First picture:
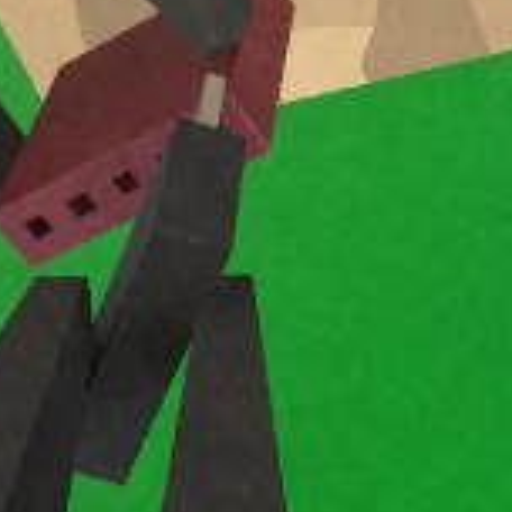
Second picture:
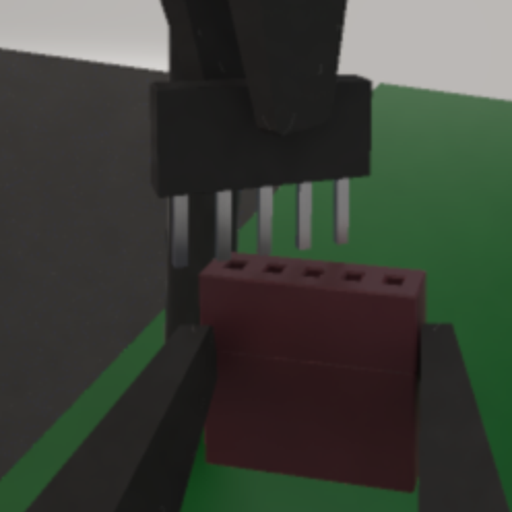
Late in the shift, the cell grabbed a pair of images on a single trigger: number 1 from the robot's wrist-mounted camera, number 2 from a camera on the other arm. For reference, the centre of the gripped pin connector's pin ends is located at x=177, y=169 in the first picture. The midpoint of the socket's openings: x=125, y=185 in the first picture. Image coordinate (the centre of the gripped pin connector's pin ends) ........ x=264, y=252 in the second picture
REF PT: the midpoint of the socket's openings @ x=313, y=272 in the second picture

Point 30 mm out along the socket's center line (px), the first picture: x=74, y=339
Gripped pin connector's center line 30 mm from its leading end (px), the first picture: x=143, y=337
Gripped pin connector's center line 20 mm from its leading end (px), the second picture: x=264, y=153
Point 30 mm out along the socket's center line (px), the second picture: x=311, y=123
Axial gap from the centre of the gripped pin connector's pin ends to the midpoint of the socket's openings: 3.1 mm
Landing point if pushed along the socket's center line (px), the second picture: x=264, y=267
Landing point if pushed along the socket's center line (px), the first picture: x=181, y=155
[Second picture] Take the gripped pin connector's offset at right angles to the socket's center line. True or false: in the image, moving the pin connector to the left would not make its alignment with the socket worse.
False
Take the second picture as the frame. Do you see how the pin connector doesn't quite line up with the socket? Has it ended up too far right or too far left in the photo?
It's ended up too far left.
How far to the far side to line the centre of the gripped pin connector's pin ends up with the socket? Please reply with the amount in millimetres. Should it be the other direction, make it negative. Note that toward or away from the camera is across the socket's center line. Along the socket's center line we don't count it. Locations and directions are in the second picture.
-3.2
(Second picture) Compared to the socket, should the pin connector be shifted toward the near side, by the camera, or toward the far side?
Toward the near side, 3.2 mm.
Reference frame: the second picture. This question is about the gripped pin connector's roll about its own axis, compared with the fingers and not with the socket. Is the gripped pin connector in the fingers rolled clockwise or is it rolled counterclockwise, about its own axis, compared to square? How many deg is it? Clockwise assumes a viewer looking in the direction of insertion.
Clockwise, 22°
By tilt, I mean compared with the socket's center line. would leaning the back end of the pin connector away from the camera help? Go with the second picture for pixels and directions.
no
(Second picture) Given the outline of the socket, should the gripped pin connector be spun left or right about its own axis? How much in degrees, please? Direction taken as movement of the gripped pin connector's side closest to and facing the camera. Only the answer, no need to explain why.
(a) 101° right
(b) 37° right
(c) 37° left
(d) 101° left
c
